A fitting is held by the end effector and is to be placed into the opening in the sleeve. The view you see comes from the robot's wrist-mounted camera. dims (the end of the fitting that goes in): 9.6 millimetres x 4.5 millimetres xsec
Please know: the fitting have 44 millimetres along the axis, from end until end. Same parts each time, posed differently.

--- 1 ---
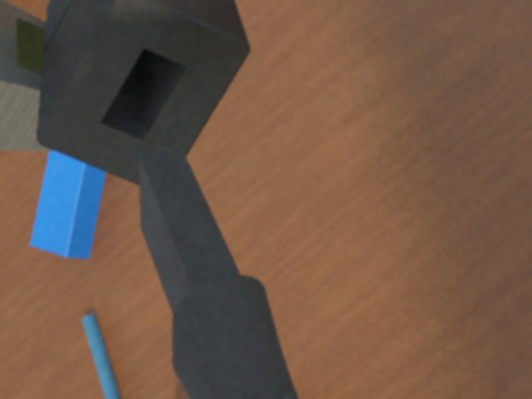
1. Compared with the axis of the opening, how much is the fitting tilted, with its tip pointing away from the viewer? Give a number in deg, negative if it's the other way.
-8
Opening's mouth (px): (143, 95)
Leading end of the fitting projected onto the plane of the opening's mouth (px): (149, 105)

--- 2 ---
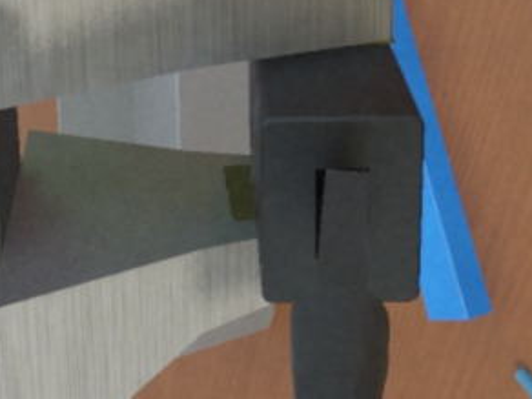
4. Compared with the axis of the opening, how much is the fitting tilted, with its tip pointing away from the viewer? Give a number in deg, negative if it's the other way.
-2
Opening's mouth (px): (341, 213)
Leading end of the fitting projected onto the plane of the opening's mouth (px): (344, 196)

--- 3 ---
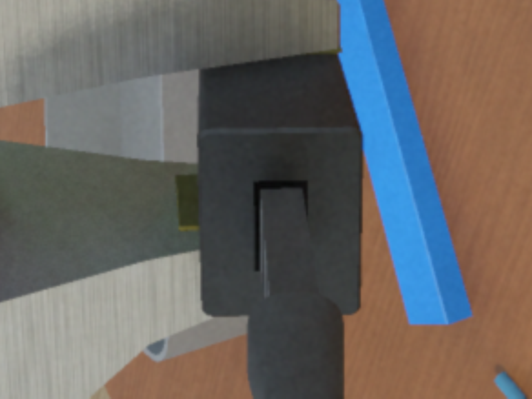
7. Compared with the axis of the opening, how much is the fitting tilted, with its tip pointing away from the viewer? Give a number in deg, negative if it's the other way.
0
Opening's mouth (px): (280, 226)
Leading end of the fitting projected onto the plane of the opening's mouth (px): (280, 226)

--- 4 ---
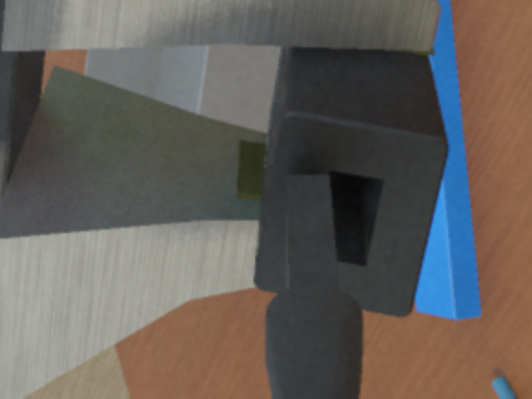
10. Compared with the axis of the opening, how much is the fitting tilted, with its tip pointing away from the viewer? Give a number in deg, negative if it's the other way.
0
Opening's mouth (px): (348, 218)
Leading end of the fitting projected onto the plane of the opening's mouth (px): (307, 210)

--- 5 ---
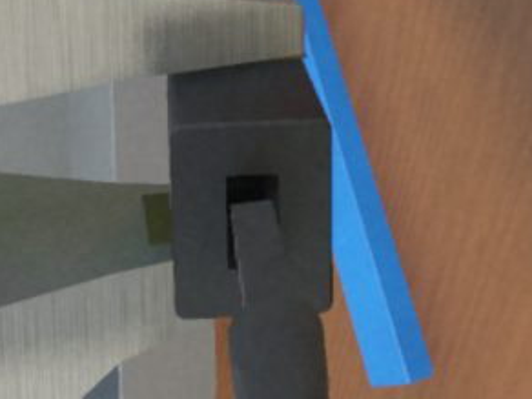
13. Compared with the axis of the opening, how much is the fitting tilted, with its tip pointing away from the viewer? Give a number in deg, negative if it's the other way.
-2
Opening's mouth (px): (253, 222)
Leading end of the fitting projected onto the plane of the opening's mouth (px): (253, 235)
